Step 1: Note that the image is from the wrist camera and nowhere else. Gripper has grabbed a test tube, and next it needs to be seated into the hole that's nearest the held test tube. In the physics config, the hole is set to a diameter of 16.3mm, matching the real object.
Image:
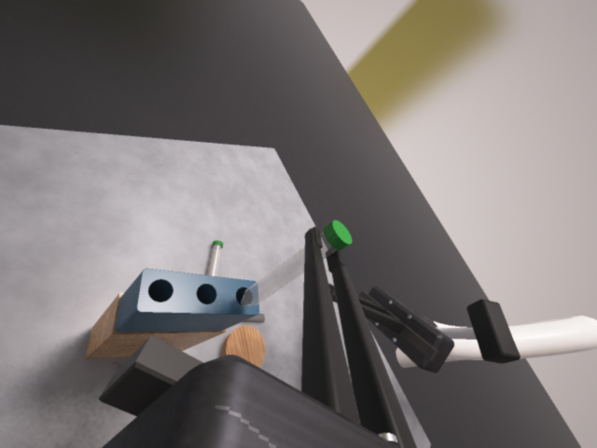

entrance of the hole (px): (244, 296)
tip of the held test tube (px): (242, 303)
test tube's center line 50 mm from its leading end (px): (282, 275)
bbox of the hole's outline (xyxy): [235, 287, 252, 306]
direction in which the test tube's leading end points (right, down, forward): [-0.68, 0.56, 0.48]
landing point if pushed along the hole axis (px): (239, 305)
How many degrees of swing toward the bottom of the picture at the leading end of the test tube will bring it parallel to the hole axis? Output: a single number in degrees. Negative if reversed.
-5
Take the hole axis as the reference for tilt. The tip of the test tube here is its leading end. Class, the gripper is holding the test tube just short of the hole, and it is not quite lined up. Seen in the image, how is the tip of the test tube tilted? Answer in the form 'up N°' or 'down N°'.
down 5°
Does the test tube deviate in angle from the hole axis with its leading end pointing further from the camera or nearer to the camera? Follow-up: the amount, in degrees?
nearer, 8°
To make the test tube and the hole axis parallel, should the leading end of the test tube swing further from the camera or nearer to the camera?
further
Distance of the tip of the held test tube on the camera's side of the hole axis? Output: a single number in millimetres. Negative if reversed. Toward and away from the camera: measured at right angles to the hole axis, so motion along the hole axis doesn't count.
+8
